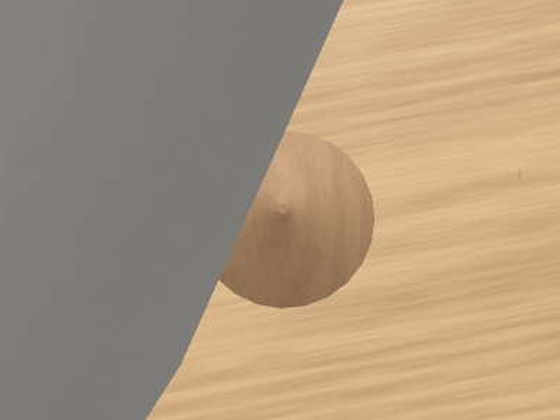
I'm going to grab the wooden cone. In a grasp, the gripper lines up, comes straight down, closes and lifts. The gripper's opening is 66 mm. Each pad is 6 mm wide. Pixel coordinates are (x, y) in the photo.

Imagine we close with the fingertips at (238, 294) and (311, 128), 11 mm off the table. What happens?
It slips out of the fingers as they lift.
